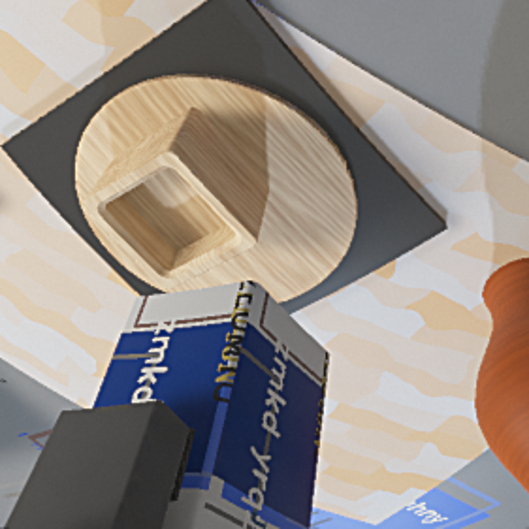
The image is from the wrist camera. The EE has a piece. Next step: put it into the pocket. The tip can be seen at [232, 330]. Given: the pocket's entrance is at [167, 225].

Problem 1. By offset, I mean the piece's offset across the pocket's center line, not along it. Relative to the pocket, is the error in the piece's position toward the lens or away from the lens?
Toward the lens

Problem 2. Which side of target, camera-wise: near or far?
Near.

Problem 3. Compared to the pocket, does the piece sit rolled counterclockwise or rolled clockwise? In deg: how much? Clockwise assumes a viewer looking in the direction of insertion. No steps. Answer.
Clockwise, 11°

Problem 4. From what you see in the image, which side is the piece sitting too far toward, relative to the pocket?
The right

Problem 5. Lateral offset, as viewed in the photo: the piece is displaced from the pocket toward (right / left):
Right

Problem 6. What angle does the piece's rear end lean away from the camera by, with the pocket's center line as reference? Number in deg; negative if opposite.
13

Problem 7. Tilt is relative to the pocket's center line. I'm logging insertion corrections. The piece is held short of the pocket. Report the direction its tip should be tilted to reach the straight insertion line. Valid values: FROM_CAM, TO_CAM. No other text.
FROM_CAM

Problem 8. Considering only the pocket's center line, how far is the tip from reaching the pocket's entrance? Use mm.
68.4 mm

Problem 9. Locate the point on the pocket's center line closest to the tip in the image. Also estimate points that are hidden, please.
[99, 375]

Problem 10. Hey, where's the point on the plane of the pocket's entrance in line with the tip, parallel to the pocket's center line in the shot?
[270, 173]
